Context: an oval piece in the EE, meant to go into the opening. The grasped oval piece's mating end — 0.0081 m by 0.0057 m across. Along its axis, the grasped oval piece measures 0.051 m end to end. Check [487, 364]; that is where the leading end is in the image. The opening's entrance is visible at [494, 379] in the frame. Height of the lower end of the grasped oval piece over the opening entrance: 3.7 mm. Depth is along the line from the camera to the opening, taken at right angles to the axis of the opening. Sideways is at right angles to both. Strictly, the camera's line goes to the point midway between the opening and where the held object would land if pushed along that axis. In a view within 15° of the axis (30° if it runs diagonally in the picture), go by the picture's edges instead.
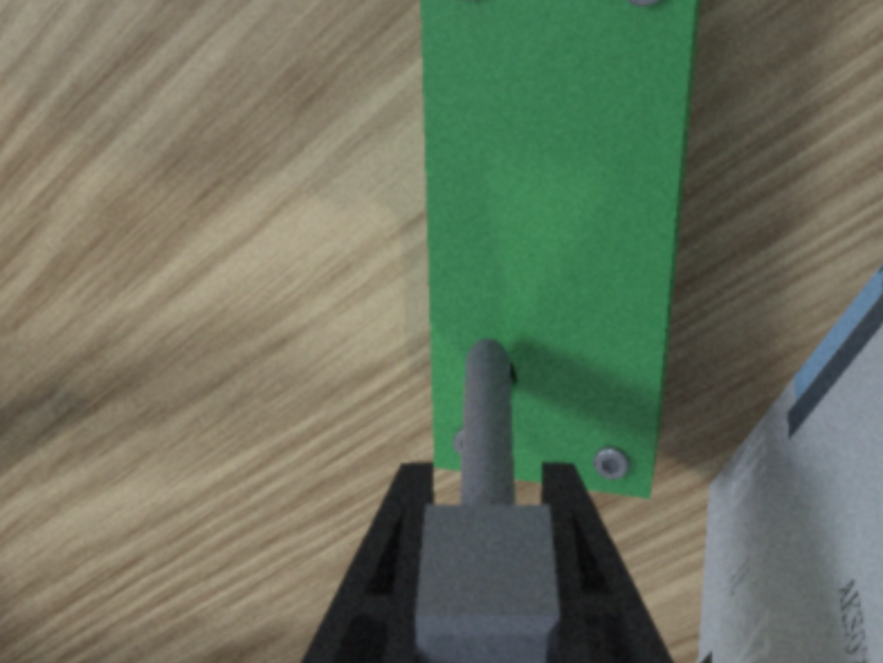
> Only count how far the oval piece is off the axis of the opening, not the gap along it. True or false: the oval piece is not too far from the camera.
True
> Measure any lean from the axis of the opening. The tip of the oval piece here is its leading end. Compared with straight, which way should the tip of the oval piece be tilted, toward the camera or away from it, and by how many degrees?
Toward the camera, 5°
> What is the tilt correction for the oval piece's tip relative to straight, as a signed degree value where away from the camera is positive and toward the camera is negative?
-5°
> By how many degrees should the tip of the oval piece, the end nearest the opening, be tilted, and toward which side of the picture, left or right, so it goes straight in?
13° to the right
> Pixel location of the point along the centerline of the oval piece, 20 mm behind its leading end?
[487, 454]
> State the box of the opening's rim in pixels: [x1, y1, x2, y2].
[471, 351, 517, 407]
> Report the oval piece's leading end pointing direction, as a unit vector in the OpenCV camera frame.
[0.00, -0.44, 0.90]
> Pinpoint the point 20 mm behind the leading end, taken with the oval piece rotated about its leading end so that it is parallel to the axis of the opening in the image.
[444, 451]
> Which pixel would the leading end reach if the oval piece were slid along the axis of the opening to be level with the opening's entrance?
[494, 350]
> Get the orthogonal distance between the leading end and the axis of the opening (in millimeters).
4.4
